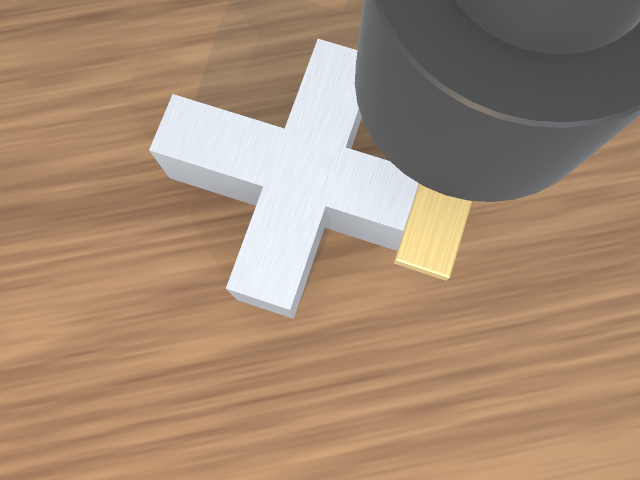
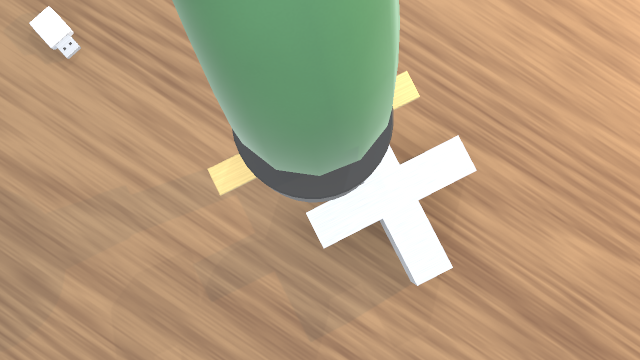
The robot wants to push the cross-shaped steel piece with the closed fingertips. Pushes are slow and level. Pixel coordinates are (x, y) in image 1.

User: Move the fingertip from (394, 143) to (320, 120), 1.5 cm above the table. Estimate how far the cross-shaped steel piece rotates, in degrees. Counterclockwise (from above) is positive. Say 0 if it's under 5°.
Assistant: 21
